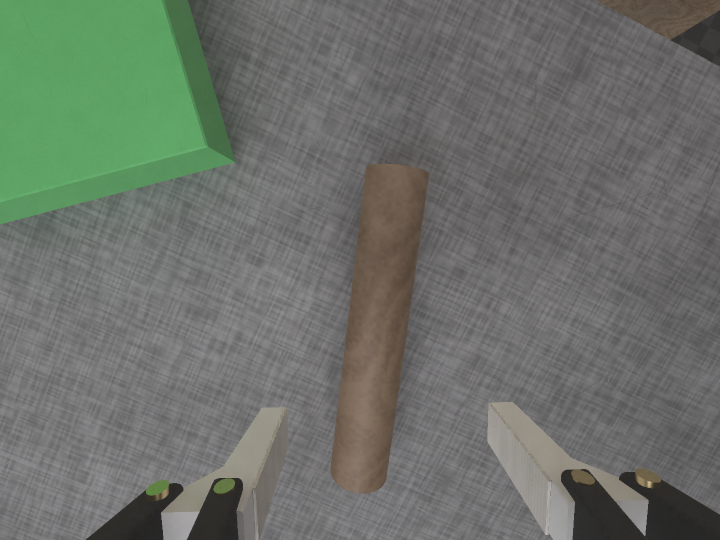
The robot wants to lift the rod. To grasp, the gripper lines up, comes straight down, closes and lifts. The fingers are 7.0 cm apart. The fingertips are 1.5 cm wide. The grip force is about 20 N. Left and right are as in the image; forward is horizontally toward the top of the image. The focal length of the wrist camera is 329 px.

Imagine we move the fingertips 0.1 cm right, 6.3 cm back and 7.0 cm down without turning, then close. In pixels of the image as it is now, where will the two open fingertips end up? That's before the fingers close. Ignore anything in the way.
(317, 455) and (437, 452)

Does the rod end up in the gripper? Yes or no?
Yes

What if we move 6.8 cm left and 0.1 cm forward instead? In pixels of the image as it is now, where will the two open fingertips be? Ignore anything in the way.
(89, 425) and (292, 420)

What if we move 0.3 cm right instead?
(296, 426) and (495, 422)

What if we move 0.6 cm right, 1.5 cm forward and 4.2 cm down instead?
(318, 344) and (466, 341)

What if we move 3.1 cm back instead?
(290, 506) and (483, 501)

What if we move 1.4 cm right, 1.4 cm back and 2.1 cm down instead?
(331, 428) and (498, 424)

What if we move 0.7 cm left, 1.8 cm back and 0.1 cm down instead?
(269, 470) and (463, 466)

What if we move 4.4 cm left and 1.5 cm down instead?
(183, 405) and (361, 401)

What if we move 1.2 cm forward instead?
(287, 395) and (489, 390)
